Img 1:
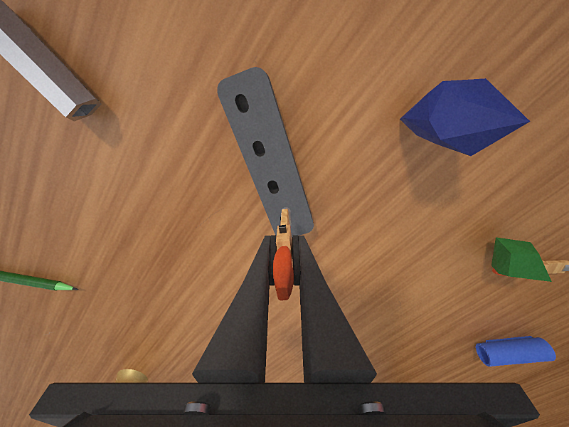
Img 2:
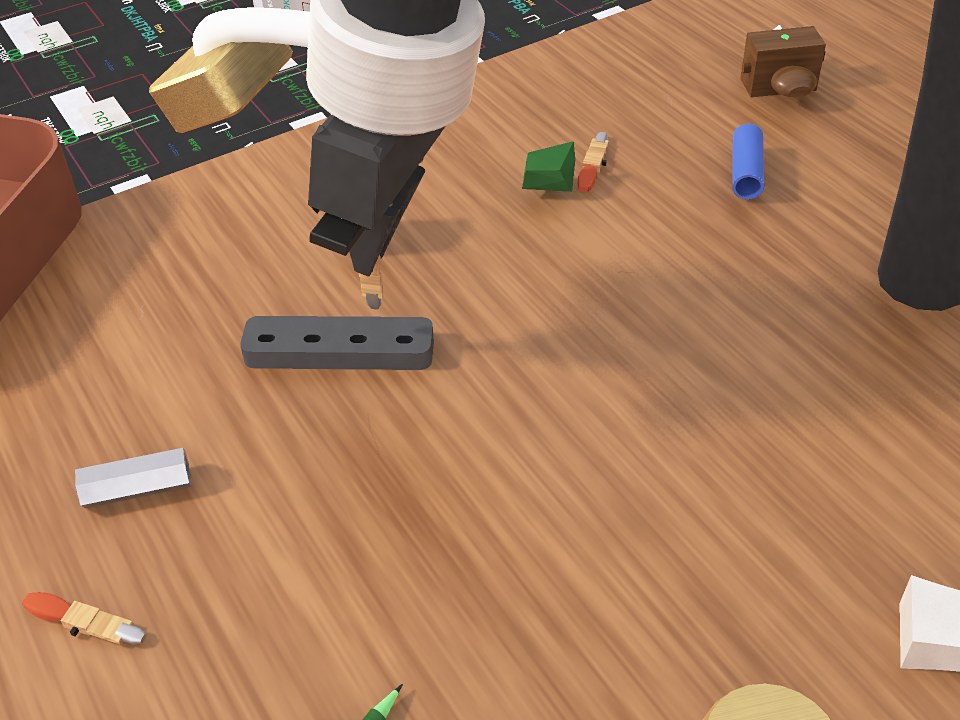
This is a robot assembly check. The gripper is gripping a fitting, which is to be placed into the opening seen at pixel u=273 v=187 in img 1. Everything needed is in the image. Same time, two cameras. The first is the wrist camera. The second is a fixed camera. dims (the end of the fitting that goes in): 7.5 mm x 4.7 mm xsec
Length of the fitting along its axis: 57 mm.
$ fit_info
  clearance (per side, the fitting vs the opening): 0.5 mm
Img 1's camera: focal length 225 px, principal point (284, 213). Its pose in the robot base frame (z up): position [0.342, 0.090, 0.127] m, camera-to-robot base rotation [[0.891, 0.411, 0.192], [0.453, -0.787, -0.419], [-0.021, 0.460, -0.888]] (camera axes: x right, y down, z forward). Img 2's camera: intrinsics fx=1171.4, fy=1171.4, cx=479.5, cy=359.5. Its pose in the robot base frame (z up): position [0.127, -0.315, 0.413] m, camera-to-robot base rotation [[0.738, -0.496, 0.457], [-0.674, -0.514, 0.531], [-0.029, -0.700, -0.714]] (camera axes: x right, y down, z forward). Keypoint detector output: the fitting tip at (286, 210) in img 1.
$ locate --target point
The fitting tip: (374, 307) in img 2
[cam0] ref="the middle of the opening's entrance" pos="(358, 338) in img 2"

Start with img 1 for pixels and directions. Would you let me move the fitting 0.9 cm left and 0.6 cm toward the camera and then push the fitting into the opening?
Not yet. Twist the fitting 10° counterclockwise, as seen from its back end. Then make that move, and guide it straight in.

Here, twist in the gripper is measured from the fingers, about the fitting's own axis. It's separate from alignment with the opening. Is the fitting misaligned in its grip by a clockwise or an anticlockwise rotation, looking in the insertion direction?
Anticlockwise

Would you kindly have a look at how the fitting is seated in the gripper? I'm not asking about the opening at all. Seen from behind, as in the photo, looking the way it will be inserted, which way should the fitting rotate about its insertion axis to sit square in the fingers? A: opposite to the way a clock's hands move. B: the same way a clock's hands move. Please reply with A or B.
B
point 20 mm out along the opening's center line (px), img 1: (270, 201)
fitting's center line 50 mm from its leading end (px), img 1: (283, 277)
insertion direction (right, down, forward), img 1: [0.02, -0.46, 0.89]
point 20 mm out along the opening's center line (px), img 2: (354, 309)
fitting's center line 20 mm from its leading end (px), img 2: (370, 277)
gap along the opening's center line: 1.7 cm
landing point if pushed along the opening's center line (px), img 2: (377, 331)
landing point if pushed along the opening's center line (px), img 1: (286, 198)
